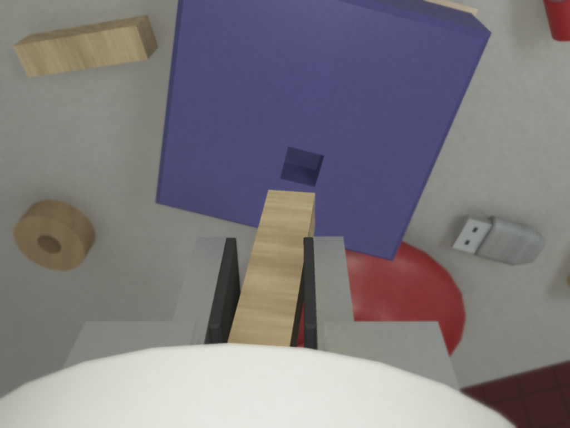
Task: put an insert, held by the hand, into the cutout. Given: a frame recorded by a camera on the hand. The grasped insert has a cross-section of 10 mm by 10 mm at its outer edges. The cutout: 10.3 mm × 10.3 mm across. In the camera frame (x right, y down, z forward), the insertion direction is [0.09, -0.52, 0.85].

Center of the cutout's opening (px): [301, 167]
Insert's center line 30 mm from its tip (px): [269, 320]
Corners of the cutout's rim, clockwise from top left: [288, 146], [324, 155], [314, 187], [280, 178]
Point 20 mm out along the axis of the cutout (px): [296, 203]
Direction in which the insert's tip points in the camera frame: [0.14, -0.66, 0.73]
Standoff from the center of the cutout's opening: 35 mm
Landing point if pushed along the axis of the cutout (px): [302, 144]
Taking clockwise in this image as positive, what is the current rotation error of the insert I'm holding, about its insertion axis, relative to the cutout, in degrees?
-14°
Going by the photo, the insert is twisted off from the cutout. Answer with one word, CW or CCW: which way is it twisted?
CCW
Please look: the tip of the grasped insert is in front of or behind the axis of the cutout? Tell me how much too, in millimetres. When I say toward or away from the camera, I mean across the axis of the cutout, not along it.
In front, 7 mm
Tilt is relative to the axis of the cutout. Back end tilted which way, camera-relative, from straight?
Away from the camera.
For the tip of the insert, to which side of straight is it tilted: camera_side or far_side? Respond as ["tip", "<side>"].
["tip", "camera_side"]
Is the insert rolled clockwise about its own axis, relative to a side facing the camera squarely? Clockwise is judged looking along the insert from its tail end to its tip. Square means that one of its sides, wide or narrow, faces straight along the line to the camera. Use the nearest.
No
